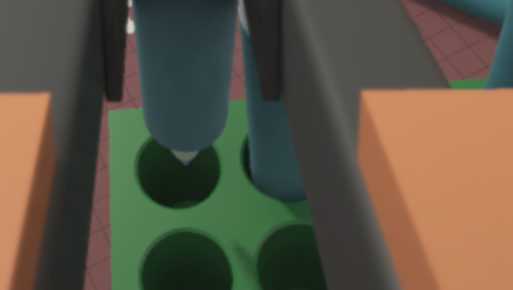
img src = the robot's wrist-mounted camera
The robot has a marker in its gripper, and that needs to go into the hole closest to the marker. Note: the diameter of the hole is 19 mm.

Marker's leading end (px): (185, 160)
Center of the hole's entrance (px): (178, 166)
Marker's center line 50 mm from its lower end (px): (184, 56)
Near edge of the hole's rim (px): (186, 207)
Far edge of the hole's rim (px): (170, 129)
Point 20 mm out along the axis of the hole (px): (169, 123)
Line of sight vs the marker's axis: 19°
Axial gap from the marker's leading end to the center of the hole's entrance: 14 mm
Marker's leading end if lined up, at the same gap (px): (171, 136)
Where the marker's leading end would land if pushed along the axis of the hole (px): (191, 190)
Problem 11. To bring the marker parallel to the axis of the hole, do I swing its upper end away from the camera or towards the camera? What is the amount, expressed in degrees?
Away, 8°
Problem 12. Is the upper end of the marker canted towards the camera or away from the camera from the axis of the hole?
Towards
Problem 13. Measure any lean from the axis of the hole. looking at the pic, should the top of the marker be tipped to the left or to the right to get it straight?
left
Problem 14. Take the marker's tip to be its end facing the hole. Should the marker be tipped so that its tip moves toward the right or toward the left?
Its tip should move toward the right.
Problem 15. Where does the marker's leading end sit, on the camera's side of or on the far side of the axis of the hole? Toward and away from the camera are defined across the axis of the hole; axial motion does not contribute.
Camera's side
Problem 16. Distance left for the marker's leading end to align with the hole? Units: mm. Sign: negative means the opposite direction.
2
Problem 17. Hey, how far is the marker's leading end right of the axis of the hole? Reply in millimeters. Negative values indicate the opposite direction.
2
